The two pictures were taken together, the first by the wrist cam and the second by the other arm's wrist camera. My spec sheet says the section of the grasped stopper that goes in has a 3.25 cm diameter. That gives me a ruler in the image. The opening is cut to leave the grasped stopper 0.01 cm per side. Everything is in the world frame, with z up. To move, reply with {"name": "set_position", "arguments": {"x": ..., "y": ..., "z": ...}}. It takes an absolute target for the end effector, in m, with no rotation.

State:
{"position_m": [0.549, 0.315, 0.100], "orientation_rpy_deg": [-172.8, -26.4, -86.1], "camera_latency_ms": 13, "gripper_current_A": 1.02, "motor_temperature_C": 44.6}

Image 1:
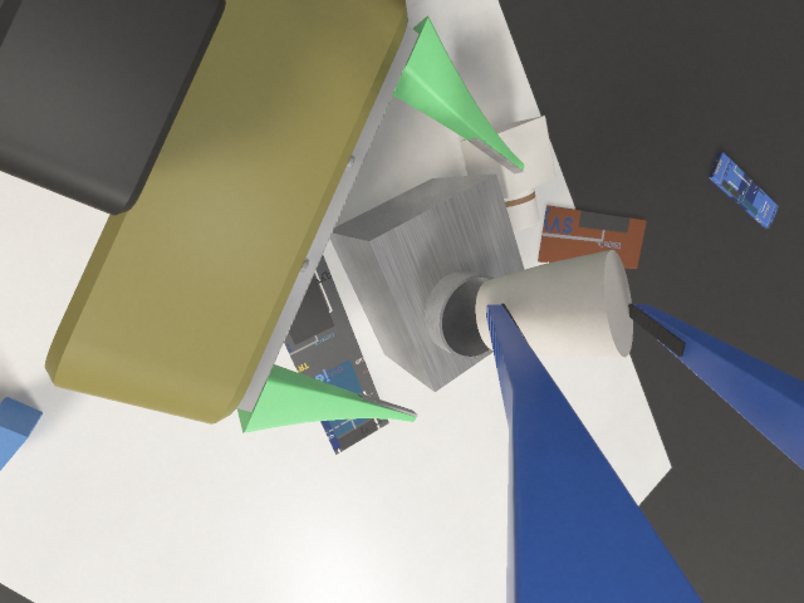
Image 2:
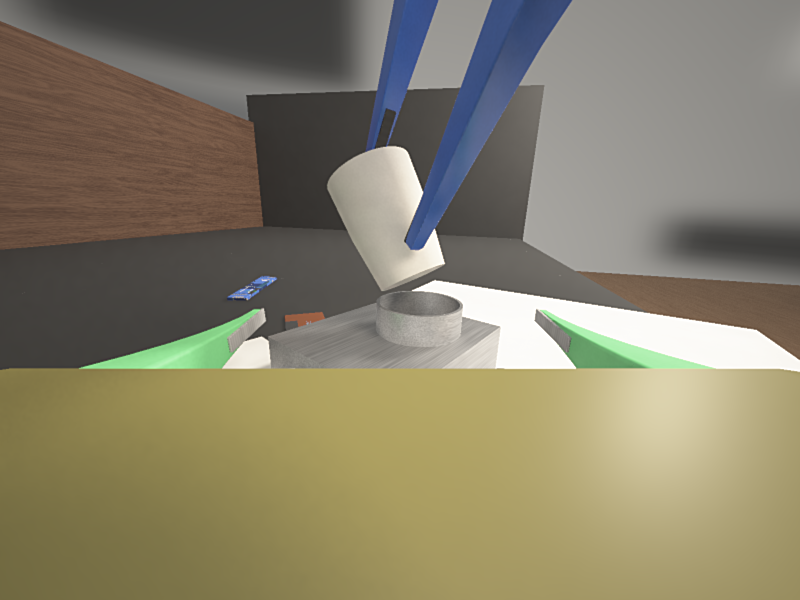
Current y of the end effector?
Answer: 0.315
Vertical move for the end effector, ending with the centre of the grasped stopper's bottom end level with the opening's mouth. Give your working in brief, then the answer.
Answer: Now at [0.549, 0.315, 0.100]
Move by [0.000, 0.000, -0.010]
x: 0.549 + 0.000 = 0.549
y: 0.315 + 0.000 = 0.315
z: 0.100 - 0.010 = 0.090
=> {"name": "set_position", "arguments": {"x": 0.549, "y": 0.315, "z": 0.090}}
